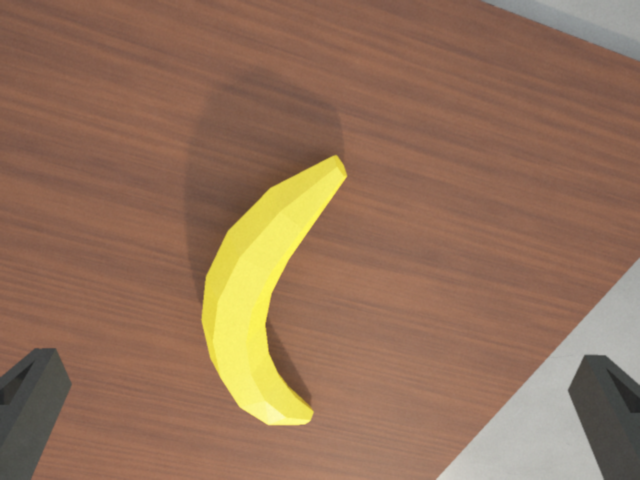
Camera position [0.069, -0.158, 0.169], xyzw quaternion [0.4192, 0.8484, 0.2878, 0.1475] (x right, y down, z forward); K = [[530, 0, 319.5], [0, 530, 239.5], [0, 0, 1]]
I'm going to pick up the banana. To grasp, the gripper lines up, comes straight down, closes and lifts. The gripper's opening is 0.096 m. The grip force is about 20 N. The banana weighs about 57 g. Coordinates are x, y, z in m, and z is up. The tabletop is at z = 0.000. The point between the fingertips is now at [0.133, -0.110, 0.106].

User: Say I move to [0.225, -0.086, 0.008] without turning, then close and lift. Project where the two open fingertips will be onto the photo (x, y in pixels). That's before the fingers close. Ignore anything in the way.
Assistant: [127, 314] and [347, 317]

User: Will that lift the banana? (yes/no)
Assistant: yes

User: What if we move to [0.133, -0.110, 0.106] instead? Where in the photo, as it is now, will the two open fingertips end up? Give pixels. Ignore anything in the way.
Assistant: [63, 366] and [575, 372]
